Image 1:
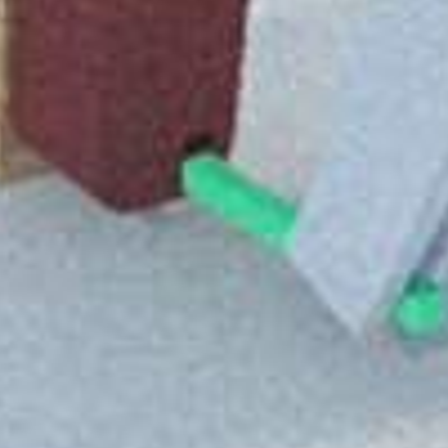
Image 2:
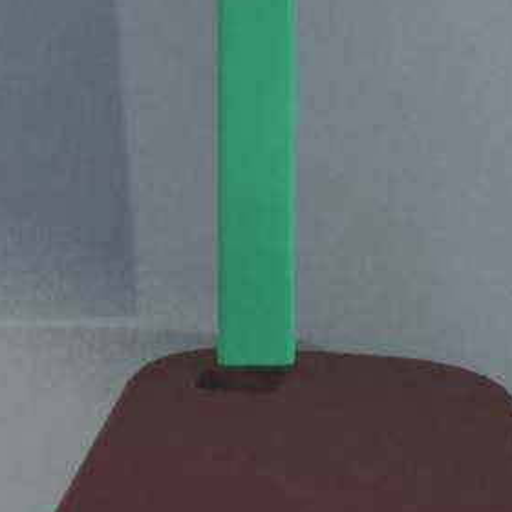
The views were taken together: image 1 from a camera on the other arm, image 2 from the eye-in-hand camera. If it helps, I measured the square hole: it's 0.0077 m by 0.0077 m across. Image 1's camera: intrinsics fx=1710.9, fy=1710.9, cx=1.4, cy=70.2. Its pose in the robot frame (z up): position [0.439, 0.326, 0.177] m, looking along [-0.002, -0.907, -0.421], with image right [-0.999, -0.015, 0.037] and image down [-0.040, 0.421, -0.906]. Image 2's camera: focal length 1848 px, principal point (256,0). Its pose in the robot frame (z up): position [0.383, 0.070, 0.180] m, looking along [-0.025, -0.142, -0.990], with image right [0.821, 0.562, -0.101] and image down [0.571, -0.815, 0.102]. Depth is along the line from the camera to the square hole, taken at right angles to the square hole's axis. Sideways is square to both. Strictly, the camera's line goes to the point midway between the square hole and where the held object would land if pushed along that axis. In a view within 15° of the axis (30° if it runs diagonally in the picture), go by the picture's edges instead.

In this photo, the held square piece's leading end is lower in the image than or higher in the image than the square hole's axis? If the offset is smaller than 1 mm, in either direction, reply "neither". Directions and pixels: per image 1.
Lower
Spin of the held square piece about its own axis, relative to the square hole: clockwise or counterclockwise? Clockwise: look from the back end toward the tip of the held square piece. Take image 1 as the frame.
Counterclockwise
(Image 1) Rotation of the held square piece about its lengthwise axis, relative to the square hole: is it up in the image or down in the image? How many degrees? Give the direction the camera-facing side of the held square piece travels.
Down, 6°
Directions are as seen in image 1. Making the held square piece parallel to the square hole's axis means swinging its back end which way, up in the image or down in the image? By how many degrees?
Down, 3°
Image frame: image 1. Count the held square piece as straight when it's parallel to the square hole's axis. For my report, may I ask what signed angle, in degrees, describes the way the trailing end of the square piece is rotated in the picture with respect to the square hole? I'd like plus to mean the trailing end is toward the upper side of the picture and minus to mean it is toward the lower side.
+3°
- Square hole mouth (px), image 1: (197,152)
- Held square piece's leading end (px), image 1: (196,172)
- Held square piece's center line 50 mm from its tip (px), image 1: (373,276)
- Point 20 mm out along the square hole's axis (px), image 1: (260,195)
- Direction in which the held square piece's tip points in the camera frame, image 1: [-0.55, -0.33, 0.77]
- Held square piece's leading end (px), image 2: (255,351)
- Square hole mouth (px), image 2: (239,378)
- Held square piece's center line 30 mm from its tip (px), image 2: (255,34)
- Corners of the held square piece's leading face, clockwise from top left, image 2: (219,339), (292,339), (294,364), (217,364)
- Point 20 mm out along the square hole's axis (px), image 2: (247,162)
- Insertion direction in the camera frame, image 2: [-0.04, 0.99, 0.11]
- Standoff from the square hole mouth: 1 mm
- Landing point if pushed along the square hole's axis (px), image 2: (255,367)
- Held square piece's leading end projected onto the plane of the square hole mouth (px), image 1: (192,169)
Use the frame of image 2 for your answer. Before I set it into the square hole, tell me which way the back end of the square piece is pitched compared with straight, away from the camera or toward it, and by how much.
Toward the camera by 2°
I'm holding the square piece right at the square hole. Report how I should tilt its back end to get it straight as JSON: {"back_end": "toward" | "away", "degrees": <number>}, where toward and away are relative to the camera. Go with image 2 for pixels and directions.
{"back_end": "away", "degrees": 2}
